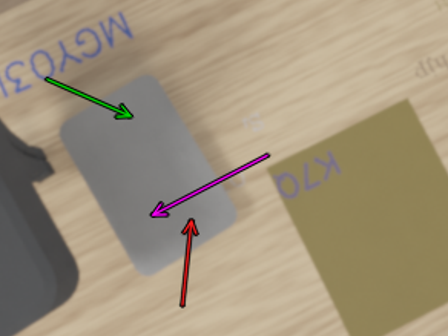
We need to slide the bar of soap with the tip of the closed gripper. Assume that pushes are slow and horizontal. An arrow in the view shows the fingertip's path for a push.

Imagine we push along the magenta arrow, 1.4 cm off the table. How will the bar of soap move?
It slides, and turns clockwise by about 30° (seen from above).
